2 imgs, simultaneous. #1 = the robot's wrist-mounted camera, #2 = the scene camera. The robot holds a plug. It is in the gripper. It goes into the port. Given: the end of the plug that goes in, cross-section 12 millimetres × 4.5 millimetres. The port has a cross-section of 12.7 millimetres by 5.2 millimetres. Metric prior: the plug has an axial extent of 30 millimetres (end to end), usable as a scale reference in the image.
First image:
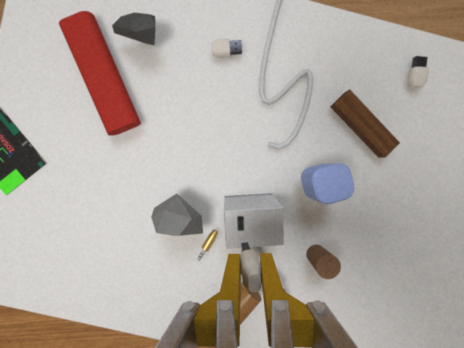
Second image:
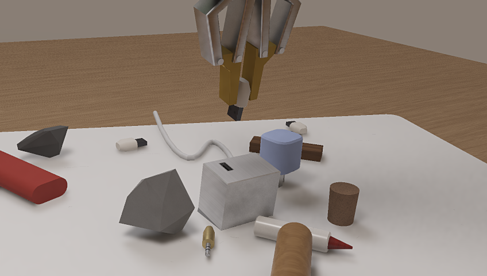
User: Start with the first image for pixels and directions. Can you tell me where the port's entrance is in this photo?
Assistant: [240, 223]
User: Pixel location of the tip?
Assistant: [244, 250]
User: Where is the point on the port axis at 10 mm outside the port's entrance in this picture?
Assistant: [241, 228]
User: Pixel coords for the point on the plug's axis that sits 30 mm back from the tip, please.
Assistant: [254, 283]
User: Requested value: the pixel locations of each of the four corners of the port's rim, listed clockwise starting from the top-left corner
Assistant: [237, 216], [243, 216], [244, 230], [238, 230]
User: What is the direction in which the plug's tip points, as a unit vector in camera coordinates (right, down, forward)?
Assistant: [-0.11, -0.19, 0.97]
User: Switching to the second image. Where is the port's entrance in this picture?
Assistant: [226, 166]
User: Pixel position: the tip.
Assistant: [233, 117]
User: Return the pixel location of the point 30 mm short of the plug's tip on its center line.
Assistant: [242, 80]
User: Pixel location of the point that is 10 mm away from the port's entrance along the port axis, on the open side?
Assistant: [227, 155]
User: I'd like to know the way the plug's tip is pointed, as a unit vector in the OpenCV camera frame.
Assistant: [-0.22, 0.88, 0.41]
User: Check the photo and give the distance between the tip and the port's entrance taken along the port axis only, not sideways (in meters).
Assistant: 0.0424 m
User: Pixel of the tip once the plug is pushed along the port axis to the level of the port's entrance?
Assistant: [227, 167]
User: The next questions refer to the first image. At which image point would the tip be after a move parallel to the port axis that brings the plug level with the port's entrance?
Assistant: [240, 224]
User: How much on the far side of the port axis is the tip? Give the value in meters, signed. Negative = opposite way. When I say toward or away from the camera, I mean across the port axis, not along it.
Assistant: 0.0012
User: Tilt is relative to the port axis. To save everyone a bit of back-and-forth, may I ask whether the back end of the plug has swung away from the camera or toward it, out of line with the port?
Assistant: Away
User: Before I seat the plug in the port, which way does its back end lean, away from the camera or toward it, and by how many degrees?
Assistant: Away from the camera, by 3 degrees.
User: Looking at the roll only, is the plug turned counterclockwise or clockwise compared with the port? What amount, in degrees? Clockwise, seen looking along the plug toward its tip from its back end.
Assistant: 0°
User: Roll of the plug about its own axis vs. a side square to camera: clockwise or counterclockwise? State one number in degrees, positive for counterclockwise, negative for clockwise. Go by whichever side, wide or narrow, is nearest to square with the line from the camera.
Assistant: -13
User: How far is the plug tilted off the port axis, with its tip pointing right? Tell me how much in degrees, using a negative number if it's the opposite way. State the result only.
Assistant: -5
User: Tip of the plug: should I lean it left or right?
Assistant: Right.
